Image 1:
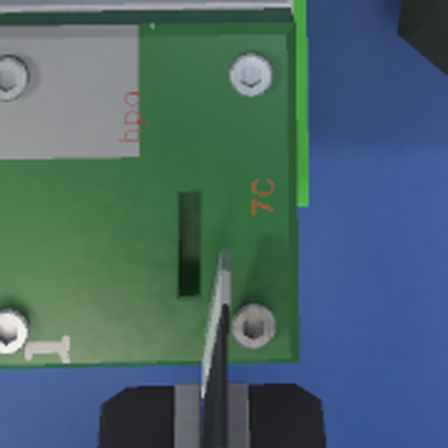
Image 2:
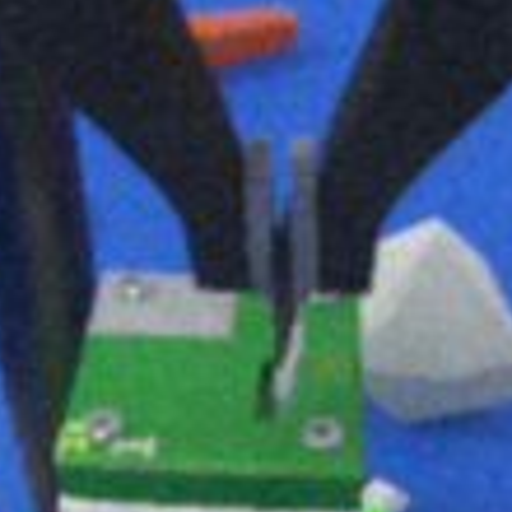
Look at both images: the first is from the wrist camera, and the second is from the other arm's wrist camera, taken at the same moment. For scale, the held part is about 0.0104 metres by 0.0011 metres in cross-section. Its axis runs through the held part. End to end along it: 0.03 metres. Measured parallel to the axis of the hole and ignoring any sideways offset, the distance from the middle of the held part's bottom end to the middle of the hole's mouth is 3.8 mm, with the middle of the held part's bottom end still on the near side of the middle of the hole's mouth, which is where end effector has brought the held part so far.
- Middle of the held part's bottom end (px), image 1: [217, 293]
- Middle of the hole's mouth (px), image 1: [189, 245]
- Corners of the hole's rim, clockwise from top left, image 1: [178, 193], [199, 193], [200, 296], [179, 297]
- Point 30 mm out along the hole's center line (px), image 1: [186, 394]
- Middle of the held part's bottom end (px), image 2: [290, 389]
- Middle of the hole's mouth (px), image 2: [267, 389]
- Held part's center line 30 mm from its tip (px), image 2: [283, 215]
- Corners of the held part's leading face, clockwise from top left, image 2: [295, 358], [303, 360], [285, 420], [277, 419]
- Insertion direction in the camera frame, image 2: [-0.05, 0.84, 0.53]
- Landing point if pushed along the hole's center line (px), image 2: [290, 409]
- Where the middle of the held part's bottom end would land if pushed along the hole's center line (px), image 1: [216, 277]

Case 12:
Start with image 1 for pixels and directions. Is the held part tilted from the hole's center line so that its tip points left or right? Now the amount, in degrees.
Right, 2°

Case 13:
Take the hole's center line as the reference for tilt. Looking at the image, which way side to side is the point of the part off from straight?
Right

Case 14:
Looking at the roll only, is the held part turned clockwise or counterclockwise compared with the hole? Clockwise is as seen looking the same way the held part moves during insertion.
Clockwise

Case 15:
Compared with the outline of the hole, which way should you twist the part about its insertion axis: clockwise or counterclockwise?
Twist it counterclockwise.

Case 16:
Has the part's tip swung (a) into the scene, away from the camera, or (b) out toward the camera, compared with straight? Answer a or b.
b

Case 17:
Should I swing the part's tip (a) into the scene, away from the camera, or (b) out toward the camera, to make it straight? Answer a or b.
a

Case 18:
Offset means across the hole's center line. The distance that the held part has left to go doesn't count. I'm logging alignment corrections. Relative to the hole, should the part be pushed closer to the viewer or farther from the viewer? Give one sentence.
It should be pushed closer to the viewer.

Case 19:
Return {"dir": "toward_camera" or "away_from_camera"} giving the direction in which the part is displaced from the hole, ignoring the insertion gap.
{"dir": "away_from_camera"}

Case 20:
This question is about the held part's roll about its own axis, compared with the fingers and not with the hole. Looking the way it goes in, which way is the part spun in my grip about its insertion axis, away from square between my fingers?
Clockwise

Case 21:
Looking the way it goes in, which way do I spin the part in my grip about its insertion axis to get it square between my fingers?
Counterclockwise

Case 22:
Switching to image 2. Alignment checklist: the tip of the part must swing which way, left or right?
left

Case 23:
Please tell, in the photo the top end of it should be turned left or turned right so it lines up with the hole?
right
